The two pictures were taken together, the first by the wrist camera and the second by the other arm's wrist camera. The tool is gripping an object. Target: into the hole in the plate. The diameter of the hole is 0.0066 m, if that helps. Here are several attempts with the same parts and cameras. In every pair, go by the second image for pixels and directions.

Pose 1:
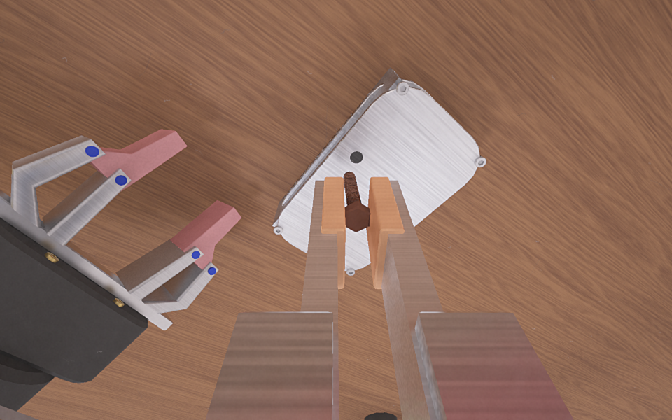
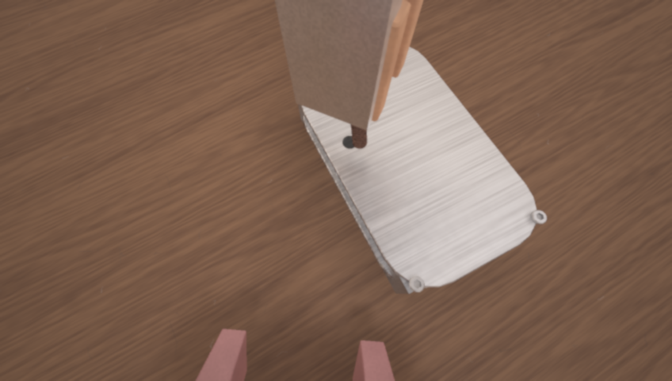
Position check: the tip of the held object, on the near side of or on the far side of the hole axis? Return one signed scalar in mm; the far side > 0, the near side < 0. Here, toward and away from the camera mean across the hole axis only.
-5.3
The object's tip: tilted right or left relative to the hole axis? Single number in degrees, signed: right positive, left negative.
7.4
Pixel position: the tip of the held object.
(360, 143)
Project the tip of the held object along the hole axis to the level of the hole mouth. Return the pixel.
(358, 154)

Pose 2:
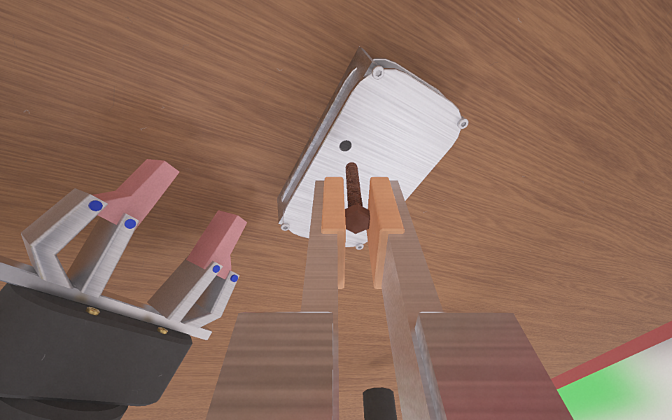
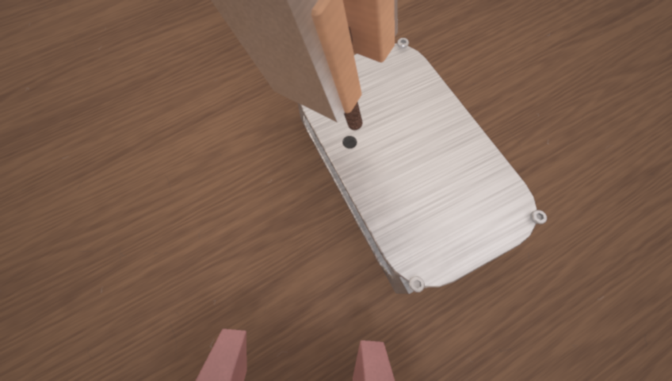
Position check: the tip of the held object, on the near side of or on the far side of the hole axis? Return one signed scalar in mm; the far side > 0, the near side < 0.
-1.2
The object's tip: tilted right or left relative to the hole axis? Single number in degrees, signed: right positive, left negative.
11.3
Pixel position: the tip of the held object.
(355, 123)
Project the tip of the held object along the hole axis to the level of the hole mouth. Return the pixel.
(352, 144)

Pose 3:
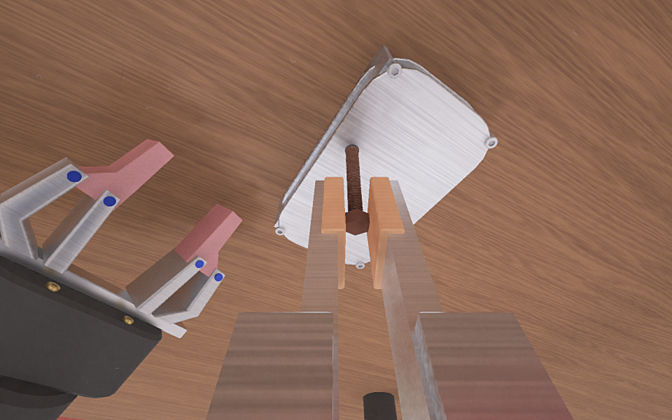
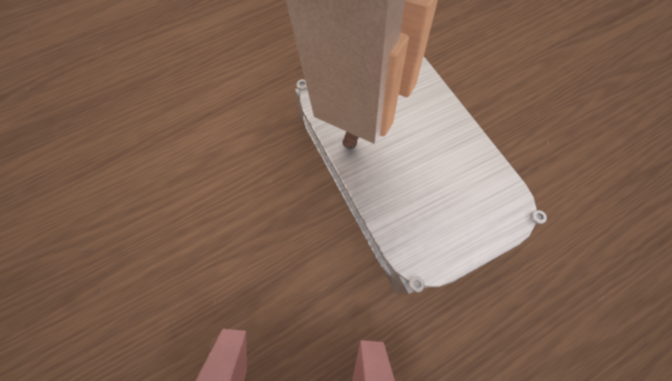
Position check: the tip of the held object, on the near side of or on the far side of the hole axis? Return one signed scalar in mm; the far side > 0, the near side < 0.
0.0
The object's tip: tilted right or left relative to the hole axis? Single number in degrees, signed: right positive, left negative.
-8.5
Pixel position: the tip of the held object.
(349, 141)
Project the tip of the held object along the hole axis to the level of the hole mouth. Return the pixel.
(349, 142)

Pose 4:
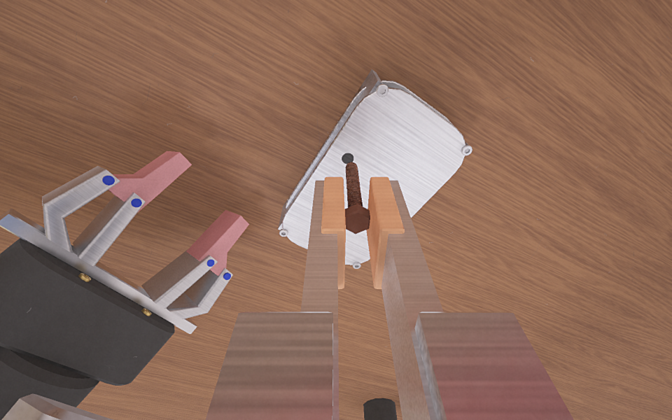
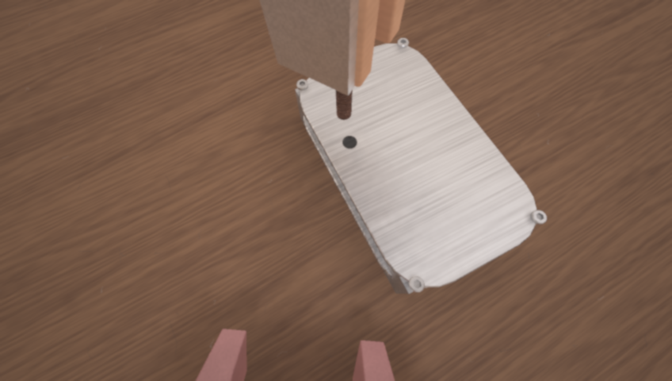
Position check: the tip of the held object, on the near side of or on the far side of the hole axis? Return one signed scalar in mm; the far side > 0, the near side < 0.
2.4
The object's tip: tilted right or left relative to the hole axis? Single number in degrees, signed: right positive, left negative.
1.5
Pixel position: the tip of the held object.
(343, 113)
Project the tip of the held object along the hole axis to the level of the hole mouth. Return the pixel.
(342, 136)

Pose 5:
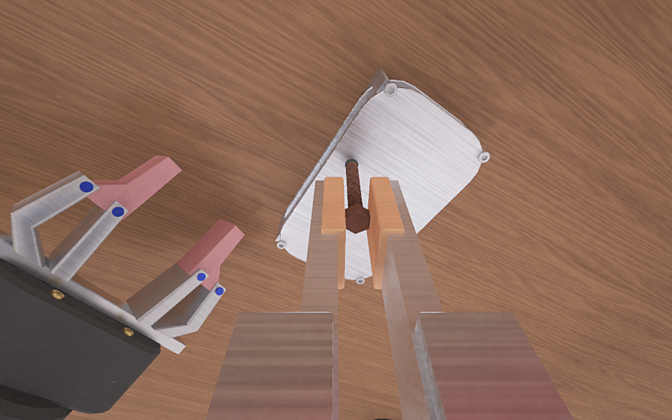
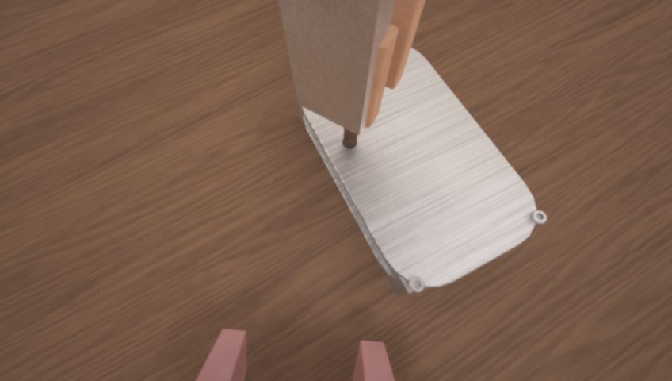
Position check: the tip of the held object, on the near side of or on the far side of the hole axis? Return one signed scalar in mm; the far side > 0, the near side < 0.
0.0
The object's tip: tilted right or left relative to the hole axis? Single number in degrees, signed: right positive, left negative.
0.0
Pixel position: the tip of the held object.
(350, 139)
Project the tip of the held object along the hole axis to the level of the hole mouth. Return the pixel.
(349, 142)
